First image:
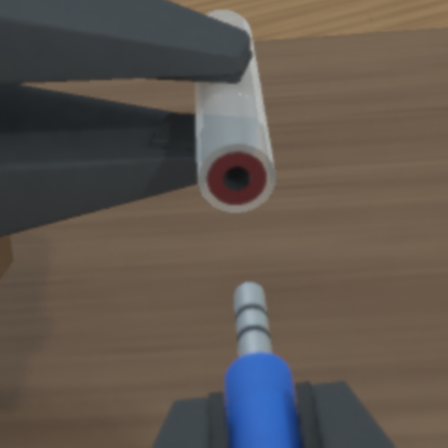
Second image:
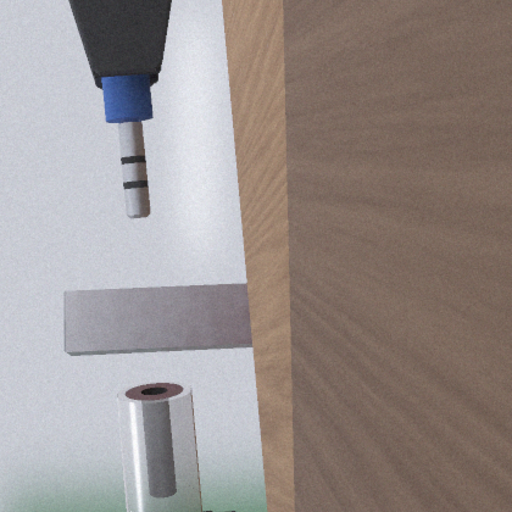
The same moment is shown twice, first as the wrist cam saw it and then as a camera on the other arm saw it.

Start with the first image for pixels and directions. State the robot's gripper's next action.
It's lined up and straight, so slide it straight in.
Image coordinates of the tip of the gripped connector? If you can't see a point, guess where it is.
[248, 292]
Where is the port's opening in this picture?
[236, 178]
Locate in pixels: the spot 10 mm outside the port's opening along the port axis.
[241, 220]
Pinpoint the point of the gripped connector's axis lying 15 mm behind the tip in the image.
[258, 387]
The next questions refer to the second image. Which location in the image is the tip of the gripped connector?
[138, 217]
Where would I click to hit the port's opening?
[154, 391]
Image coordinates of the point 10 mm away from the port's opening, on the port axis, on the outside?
[148, 320]
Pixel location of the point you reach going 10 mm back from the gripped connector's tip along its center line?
[132, 147]
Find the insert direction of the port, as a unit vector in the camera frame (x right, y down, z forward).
[0.09, 1.00, -0.03]
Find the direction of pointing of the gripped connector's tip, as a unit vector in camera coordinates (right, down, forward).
[0.10, 0.99, -0.03]
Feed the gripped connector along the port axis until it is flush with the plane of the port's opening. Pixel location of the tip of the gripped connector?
[154, 391]
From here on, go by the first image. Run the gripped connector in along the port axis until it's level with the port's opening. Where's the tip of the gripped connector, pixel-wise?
[236, 178]
